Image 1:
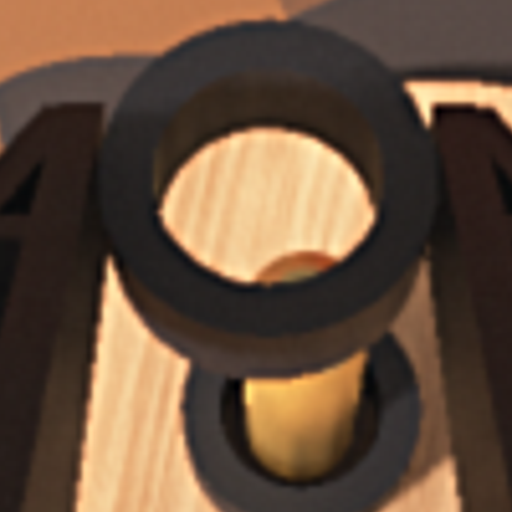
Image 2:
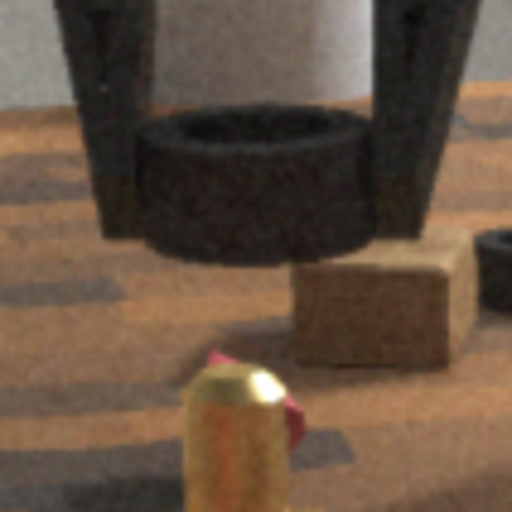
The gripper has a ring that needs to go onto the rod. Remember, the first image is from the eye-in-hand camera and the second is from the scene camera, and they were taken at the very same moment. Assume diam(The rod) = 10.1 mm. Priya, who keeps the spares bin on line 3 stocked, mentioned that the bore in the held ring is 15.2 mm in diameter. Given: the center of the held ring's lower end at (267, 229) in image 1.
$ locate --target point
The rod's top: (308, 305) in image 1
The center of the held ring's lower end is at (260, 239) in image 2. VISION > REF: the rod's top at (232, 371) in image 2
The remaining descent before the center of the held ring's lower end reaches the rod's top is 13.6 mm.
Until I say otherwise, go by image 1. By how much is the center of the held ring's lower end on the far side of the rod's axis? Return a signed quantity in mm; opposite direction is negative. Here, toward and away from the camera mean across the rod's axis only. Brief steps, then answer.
Image 1: bottom at (267, 229), rod at (308, 305)
Image 2: bottom at (260, 239), rod at (232, 371)
Let g be the gap along the axis, d the offset away from image 1's camera, and s the offset to the right in image 1
s ≈ -3.2 mm
In image 1 it looks 5.2 mm out along the axis: 0.26 g + 0.96 d + 0.04 s = 5.2
In image 2 it looks 12.7 mm out along the axis: 0.97 g - 0.24 d + 0.03 s = 12.7
Solving: g = 13.7 mm, d = 1.9 mm
So: 1.9
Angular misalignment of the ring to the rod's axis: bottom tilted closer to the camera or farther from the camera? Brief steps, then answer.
If it were straight, the ring would be seen about 17° from end-on
It's seen about 19° from end-on
Its upper end leans 19 - 17 = 2° farther from the camera, so its bottom points closer to the camera
So: Closer
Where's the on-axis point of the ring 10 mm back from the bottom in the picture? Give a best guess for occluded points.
(268, 179)
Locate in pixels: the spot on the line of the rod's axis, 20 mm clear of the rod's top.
(313, 228)
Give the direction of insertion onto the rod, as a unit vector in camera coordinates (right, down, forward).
[0.00, 0.33, 0.94]
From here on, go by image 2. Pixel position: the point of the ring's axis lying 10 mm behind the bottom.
(256, 138)
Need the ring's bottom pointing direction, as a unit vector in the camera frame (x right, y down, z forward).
[0.05, 0.99, 0.10]
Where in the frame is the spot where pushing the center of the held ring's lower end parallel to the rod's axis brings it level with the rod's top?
(264, 376)
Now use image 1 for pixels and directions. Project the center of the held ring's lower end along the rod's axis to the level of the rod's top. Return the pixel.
(267, 281)
